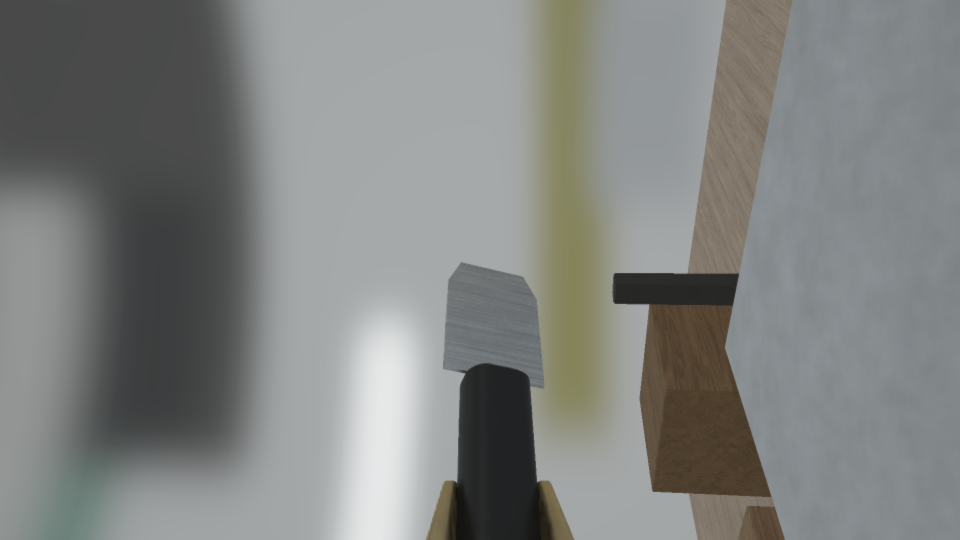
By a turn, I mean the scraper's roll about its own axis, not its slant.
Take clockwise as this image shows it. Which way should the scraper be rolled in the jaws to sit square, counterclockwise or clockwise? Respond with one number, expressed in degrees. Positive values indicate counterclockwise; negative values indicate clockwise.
18

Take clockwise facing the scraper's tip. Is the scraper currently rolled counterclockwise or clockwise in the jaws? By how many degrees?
counterclockwise, 18 degrees
